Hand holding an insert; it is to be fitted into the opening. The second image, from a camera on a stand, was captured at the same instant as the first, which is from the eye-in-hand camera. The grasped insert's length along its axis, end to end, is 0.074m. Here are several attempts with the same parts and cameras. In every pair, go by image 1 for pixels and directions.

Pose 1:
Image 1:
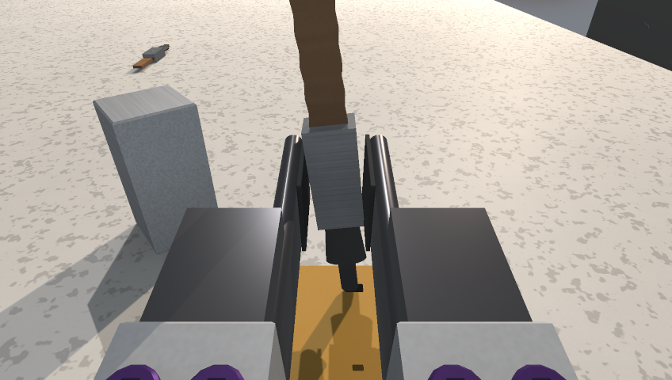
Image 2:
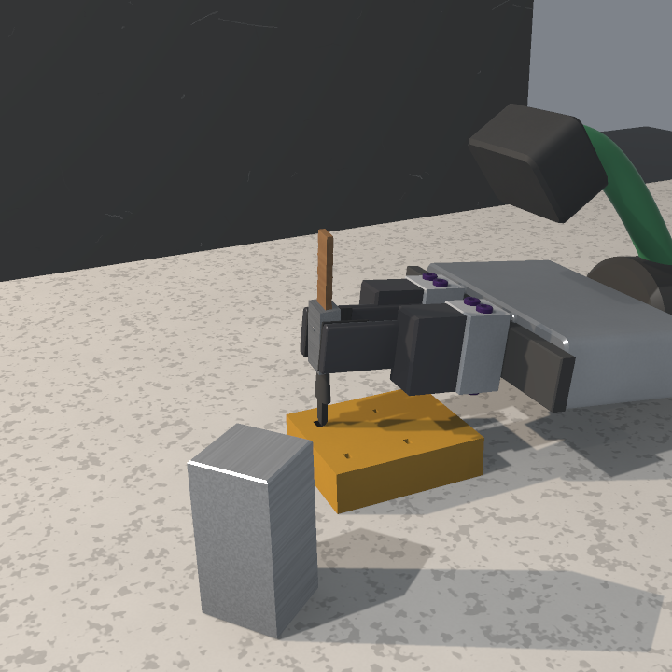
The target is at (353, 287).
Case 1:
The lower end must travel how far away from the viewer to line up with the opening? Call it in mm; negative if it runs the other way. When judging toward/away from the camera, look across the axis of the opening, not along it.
1

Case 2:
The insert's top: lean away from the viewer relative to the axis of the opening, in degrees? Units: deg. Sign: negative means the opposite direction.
-0.6

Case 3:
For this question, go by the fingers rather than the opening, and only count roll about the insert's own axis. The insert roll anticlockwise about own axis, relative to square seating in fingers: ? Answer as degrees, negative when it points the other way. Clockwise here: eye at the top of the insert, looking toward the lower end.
0.0

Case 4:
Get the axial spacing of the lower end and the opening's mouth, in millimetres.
1 mm

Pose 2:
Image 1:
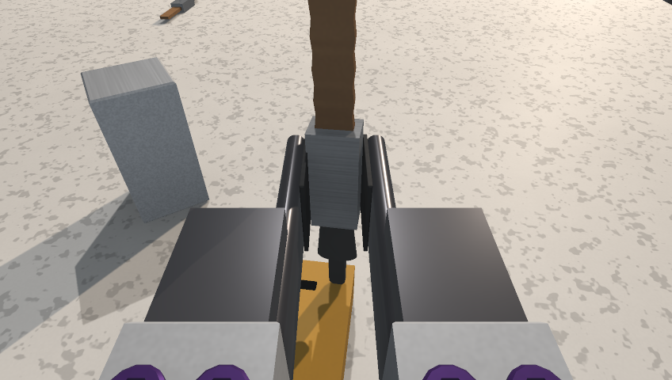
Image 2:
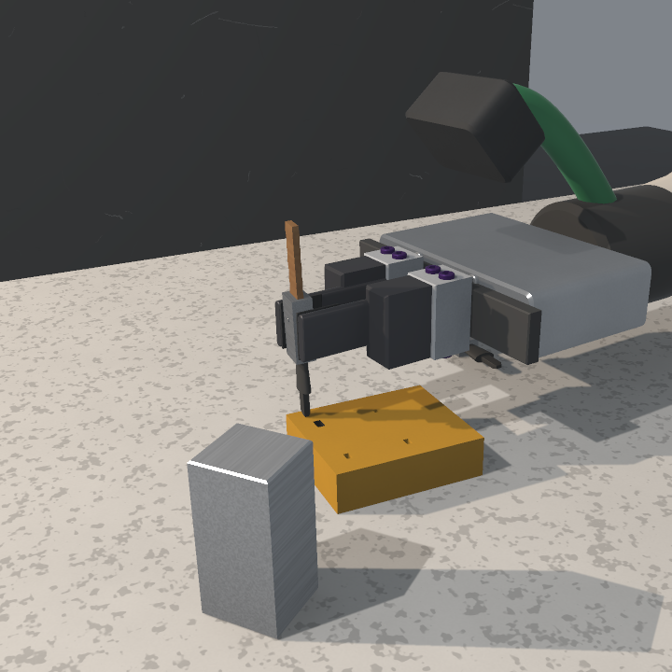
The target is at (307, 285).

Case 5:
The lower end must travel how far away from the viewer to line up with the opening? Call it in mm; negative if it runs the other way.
0

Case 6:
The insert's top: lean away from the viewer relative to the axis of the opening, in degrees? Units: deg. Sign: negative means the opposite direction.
2.3

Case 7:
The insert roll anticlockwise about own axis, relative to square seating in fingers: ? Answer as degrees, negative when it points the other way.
-9.4

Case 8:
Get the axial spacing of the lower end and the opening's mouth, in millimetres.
0 mm

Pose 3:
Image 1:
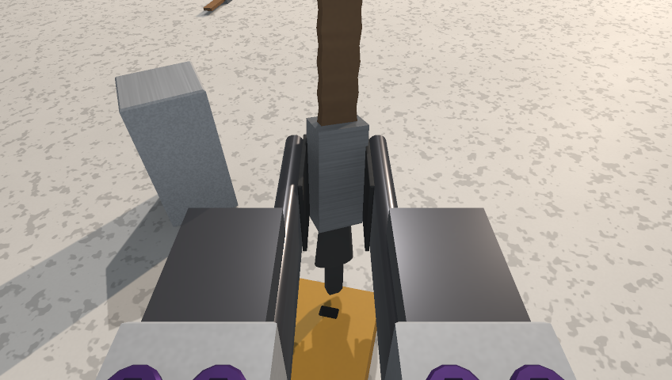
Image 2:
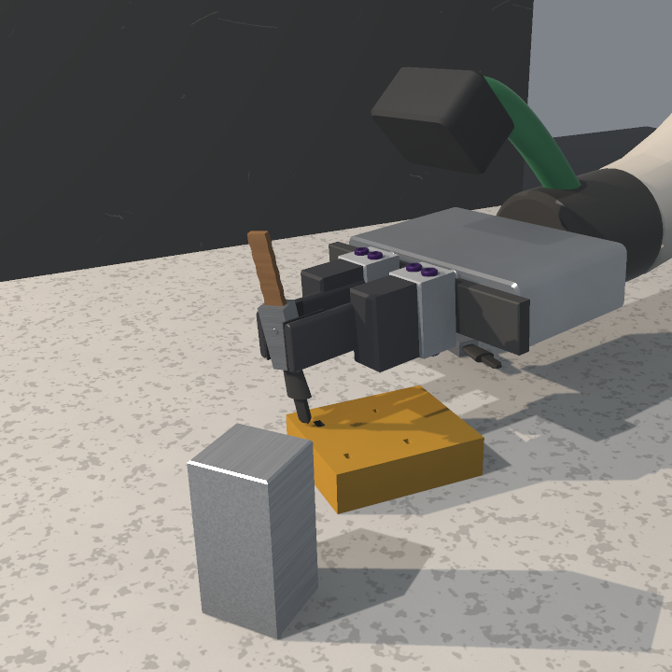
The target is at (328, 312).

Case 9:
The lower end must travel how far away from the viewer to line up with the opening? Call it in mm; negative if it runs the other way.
-5

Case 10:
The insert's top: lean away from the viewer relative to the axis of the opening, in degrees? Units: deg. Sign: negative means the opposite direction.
10.2

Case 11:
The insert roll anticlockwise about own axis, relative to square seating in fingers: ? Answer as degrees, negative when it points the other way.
22.0

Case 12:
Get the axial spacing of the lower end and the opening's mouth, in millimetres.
2 mm

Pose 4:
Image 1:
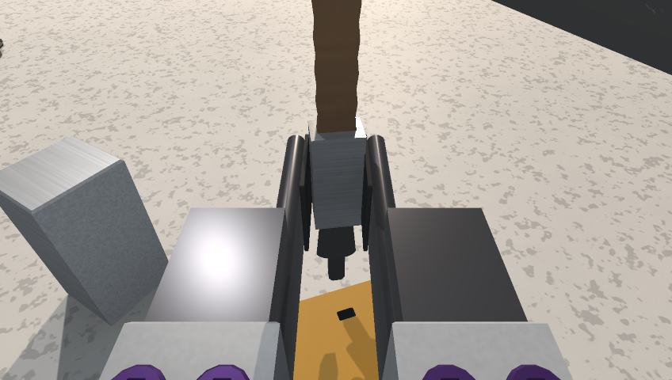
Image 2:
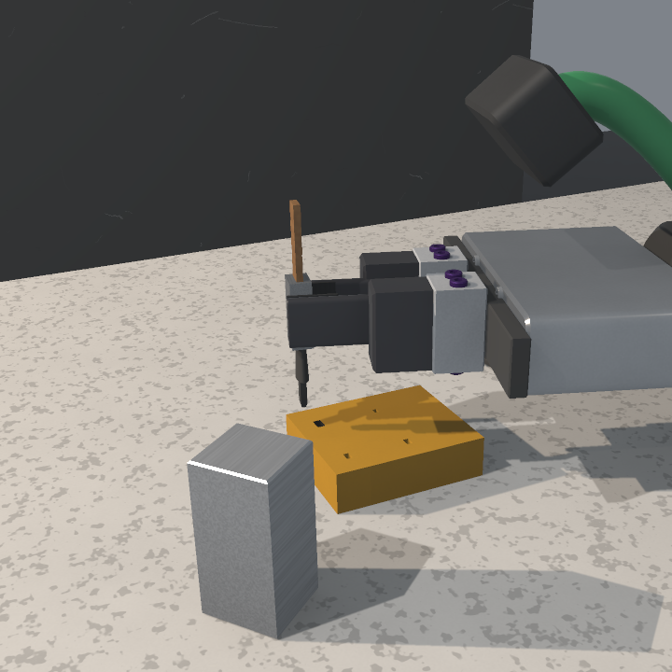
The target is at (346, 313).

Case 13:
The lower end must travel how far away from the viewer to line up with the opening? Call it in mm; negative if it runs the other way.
-5

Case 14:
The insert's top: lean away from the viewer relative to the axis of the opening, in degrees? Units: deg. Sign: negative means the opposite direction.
0.0

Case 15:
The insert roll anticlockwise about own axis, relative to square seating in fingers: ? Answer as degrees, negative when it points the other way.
7.6

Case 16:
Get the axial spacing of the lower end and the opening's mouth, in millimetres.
9 mm

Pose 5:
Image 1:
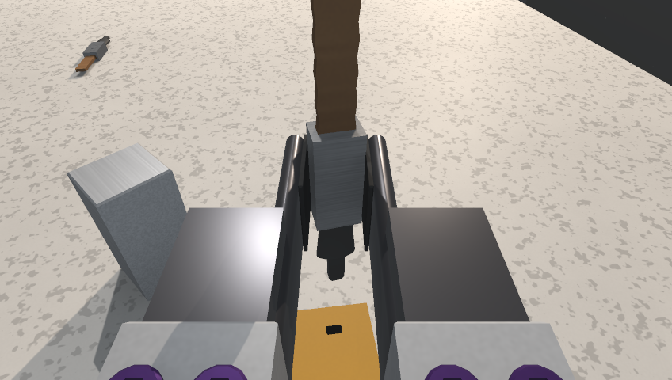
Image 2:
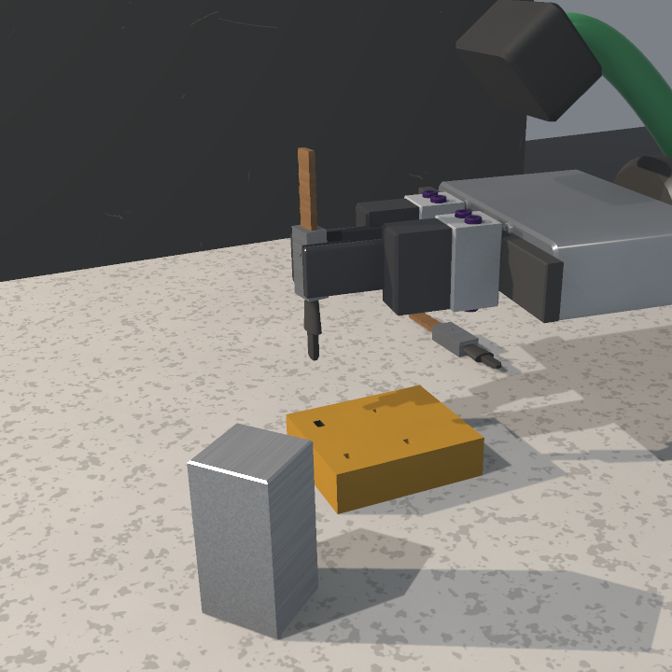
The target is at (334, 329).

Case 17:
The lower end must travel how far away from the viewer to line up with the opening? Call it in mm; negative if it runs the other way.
-1

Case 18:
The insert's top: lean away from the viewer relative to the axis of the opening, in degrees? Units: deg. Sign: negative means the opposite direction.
0.0

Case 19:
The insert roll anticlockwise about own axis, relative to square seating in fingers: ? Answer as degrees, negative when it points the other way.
13.6

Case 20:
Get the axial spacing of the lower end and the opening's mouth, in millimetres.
26 mm

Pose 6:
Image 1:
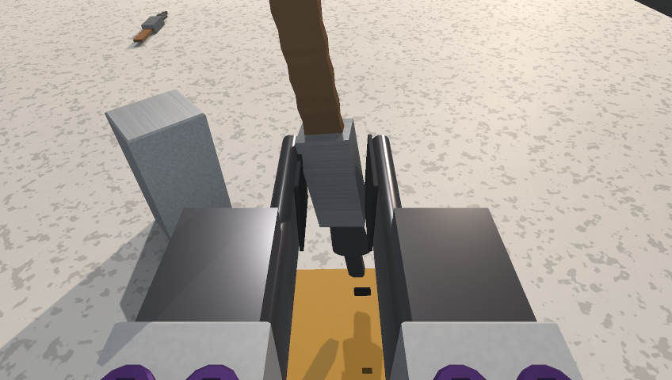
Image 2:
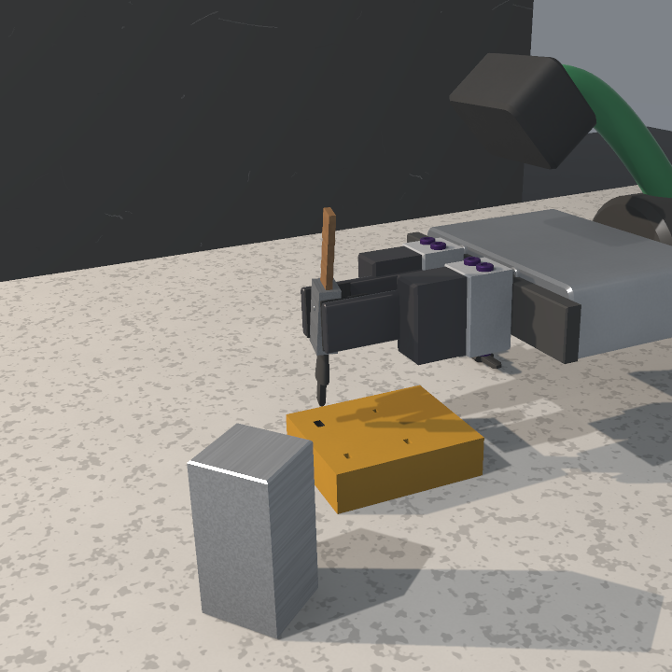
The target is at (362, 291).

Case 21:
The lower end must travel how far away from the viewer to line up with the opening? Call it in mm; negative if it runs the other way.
1

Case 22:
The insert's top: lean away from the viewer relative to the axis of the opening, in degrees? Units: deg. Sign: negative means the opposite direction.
-1.3

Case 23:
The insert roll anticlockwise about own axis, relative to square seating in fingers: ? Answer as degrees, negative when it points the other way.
-8.6

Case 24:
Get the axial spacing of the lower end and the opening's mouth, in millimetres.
8 mm
